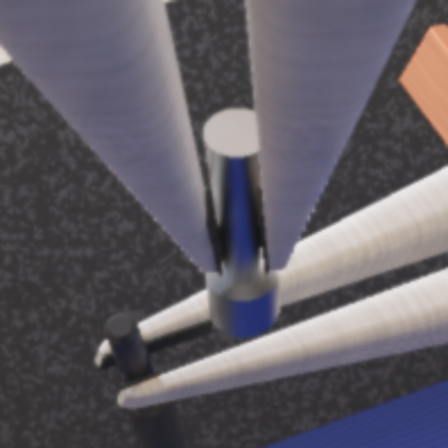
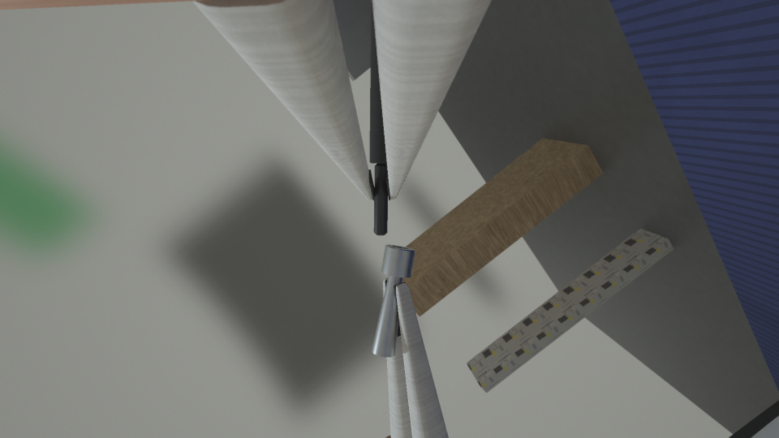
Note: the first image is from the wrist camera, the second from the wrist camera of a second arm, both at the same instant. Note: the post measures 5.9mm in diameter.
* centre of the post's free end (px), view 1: (120, 326)
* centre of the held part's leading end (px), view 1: (243, 309)
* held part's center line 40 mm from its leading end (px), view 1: (237, 136)
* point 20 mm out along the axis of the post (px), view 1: (99, 270)
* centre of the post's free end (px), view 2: (380, 234)
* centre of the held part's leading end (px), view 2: (400, 247)
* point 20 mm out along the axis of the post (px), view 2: (379, 279)
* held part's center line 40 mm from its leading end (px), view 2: (383, 350)
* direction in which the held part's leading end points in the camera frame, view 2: [0.16, -0.99, -0.03]
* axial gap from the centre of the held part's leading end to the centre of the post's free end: 0.001 m
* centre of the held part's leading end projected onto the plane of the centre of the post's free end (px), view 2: (400, 244)
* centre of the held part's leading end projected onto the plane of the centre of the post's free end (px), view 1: (244, 312)

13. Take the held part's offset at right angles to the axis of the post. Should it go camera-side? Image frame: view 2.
No.

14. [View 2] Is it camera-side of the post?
Yes.

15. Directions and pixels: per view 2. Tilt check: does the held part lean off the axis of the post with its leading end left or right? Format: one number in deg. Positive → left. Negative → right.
-8

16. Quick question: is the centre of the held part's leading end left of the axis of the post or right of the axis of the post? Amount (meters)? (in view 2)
right, 0.008 m

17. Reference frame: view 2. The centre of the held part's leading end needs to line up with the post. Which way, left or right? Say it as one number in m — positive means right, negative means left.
-0.008

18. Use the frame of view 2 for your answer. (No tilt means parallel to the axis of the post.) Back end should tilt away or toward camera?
away

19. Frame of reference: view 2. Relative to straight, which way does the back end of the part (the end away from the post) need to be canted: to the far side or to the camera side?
Far side
